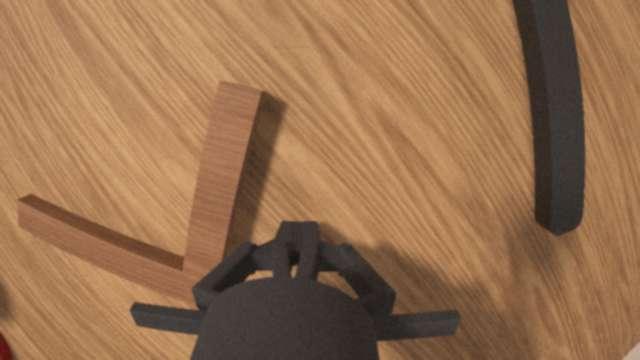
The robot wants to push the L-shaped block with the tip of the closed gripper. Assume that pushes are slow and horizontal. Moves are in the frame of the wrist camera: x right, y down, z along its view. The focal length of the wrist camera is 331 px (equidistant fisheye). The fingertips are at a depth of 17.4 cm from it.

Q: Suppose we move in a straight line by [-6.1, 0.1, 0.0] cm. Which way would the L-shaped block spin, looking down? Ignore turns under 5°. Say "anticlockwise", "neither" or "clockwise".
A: neither
